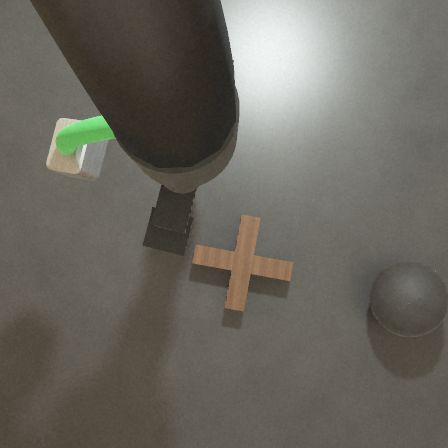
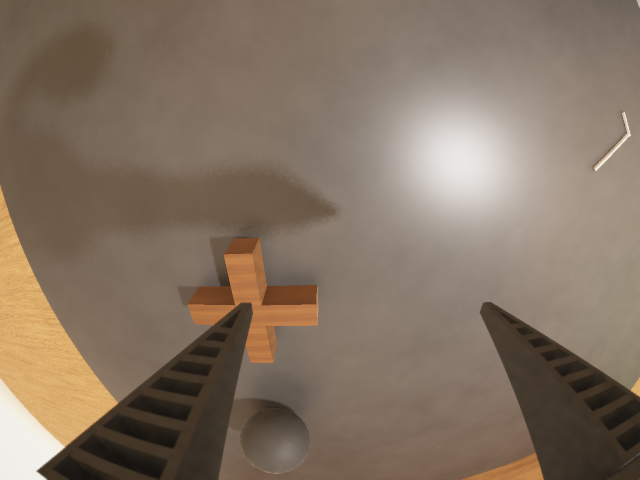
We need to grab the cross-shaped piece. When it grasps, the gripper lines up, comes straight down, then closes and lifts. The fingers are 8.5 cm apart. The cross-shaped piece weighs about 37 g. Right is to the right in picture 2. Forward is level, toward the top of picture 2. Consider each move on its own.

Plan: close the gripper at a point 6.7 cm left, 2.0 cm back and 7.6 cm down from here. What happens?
It's held firmly, and lifts cleanly.

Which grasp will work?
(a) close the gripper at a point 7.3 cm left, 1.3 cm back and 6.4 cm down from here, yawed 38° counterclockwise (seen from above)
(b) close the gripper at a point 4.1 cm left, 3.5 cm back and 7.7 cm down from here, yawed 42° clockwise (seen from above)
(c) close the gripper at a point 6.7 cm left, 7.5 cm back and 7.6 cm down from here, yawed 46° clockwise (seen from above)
(c)

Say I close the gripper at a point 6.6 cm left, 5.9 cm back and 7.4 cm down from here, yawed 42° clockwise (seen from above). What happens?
It's held firmly, and lifts cleanly.

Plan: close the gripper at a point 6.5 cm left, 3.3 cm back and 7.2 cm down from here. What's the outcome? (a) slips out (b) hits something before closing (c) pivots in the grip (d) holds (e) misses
d

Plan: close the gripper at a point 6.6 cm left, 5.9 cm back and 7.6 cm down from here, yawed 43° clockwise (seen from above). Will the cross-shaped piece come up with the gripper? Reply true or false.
true

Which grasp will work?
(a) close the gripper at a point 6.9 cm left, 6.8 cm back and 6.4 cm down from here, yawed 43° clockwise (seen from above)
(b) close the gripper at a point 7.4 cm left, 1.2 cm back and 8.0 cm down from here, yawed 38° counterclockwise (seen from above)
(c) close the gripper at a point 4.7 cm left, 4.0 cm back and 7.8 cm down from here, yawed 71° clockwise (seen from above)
(c)
